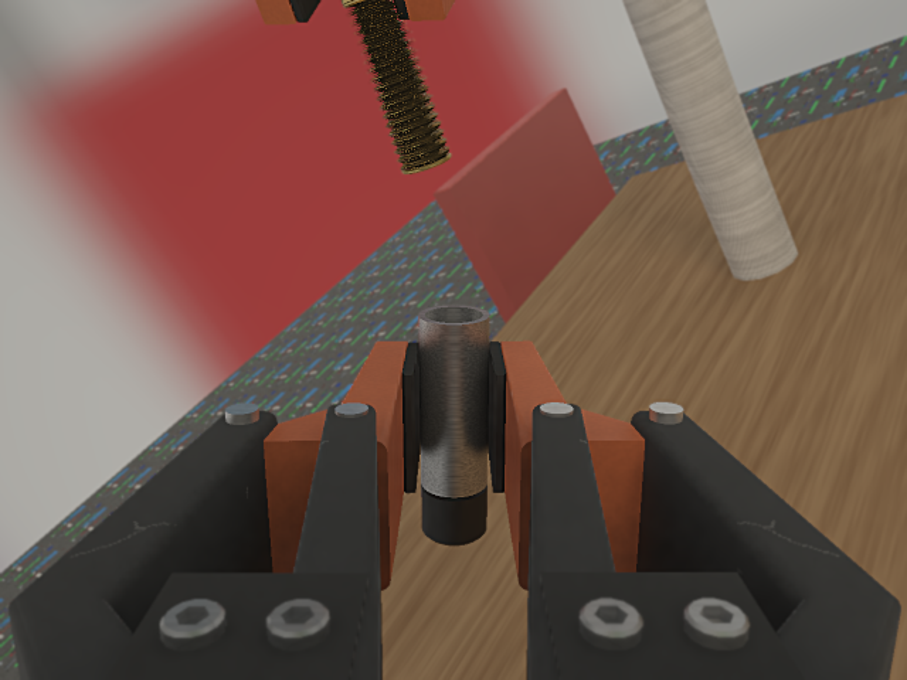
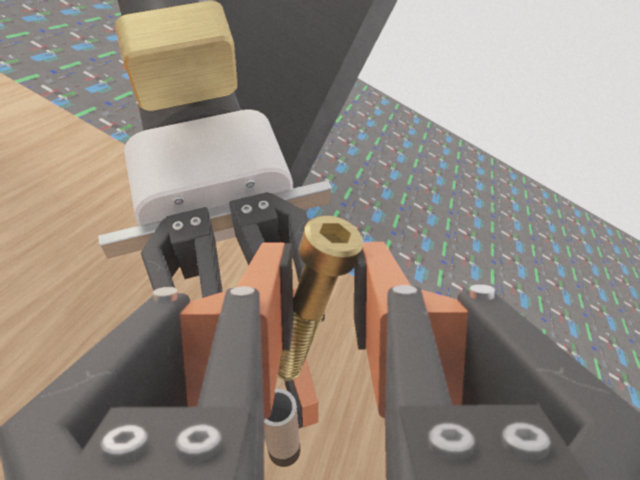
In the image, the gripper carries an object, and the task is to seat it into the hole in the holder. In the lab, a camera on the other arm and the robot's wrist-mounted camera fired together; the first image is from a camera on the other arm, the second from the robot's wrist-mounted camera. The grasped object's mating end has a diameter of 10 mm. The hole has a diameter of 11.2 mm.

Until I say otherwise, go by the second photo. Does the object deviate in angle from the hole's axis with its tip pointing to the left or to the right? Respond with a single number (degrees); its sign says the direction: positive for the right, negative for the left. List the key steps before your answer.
Tip at (285, 368)
50 mm back along its center line: (327, 254)
If it were straight, that would be at (274, 277)
The difference has a component of 57.3 px to the right
At about 3.9 px/mm, that's 57.3 / 3.9 = 14.7 mm
Its tail end leans asin(14.7 / 50) = 17° that way, so its tip points to the left
Answer: -17
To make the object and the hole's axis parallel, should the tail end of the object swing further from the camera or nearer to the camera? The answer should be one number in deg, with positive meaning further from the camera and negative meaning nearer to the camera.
-8
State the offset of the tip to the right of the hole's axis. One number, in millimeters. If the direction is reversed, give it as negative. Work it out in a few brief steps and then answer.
Tip at (285, 368), hole at (277, 407)
Gap along the axis ≈ 28.3 mm
Pushed straight in, it lands at (290, 403)
Its miss has a component of 13.5 px to the right
Scale that way ≈ 2.8 px/mm
Offset = 13.5 / 2.8 = 4.8 mm
Answer: 4.8
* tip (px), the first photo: (427, 165)
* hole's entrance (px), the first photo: (454, 314)
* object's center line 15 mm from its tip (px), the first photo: (399, 83)
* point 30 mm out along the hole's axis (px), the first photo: (453, 155)
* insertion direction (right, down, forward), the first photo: [0.00, 0.95, 0.31]
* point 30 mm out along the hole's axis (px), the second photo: (270, 369)
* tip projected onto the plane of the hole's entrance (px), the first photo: (429, 314)
